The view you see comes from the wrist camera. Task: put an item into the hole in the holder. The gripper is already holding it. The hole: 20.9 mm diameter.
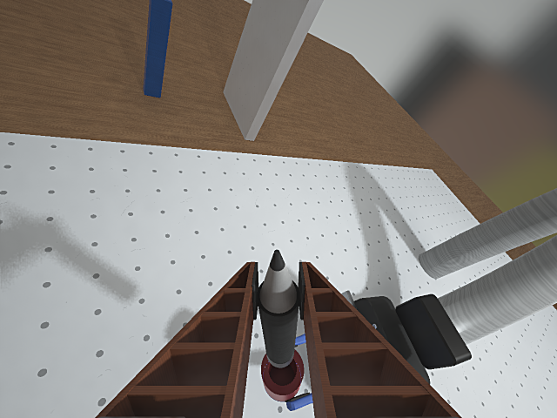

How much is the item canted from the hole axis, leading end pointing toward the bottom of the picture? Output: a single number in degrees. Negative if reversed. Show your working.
Leading end at [280, 352]
50 mm back along its center line: [279, 319]
If it were straight, that would be at [280, 321]
The difference has a component of 1.5 px toward the top of the picture
At about 2.24 px/mm, that's 1.5 / 2.24 = 0.7 mm
Its rear end leans asin(0.7 / 50) = 1° that way, so its leading end points toward the bottom of the picture
Answer: 1
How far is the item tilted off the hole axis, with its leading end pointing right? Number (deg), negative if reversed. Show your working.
Leading end at [280, 352]
50 mm back along its center line: [279, 319]
If it were straight, that would be at [280, 321]
The difference has a component of 1.7 px left
At about 2.16 px/mm, that's 1.7 / 2.16 = 0.8 mm
Its rear end leans asin(0.8 / 50) = 1° that way, so its leading end points right
Answer: 1
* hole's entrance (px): [282, 368]
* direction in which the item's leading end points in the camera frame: [0.02, 0.72, 0.70]
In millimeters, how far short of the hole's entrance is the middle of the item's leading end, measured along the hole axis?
Hard to tell when looking along the axis: roughly 29 to 51 mm. A side view would settle it.
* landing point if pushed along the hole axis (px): [279, 368]
